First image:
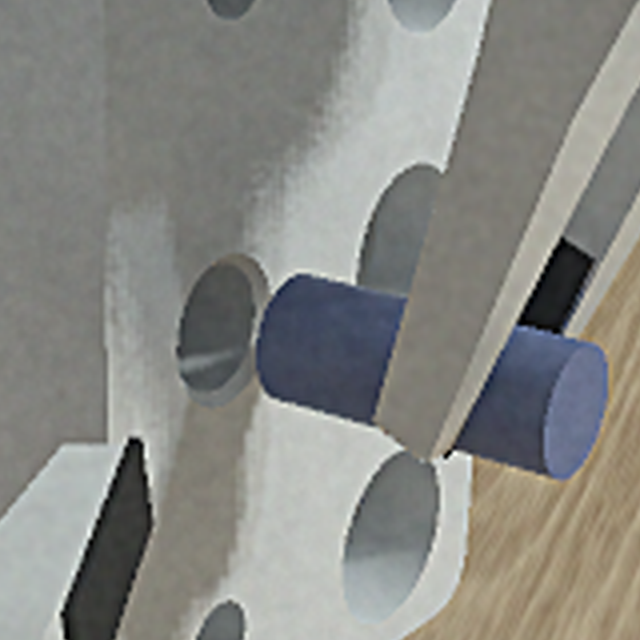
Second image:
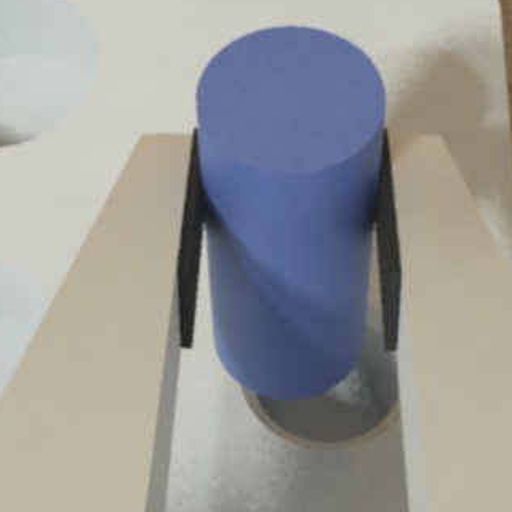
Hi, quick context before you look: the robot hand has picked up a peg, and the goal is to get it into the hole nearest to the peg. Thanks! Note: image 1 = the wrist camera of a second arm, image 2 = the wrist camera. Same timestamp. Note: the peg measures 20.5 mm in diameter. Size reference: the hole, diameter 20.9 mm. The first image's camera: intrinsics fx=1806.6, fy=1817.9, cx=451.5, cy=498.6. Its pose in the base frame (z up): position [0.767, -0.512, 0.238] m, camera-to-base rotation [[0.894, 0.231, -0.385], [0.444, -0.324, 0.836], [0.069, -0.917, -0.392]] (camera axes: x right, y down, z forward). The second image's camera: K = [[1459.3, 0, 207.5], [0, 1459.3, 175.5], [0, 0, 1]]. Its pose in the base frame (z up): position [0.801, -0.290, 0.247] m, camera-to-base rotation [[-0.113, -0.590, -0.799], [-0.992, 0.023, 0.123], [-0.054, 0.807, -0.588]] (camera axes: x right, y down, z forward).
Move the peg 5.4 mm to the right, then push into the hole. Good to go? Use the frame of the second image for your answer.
Yes. It's already straight, so go ahead.
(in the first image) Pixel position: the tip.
(294, 337)
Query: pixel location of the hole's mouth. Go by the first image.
(226, 331)
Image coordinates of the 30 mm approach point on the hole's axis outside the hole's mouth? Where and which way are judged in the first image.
(386, 373)
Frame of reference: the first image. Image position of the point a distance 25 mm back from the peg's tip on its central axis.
(428, 373)
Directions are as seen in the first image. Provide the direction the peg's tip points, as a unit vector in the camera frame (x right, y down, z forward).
[-0.86, -0.25, 0.44]
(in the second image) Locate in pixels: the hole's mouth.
(326, 368)
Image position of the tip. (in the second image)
(288, 332)
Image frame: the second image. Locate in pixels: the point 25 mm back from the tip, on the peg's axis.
(289, 228)
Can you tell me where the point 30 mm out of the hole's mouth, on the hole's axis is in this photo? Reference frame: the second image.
(332, 251)
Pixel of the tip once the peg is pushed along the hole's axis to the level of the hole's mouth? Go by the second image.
(288, 365)
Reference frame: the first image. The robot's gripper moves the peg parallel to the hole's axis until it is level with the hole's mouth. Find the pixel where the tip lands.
(246, 325)
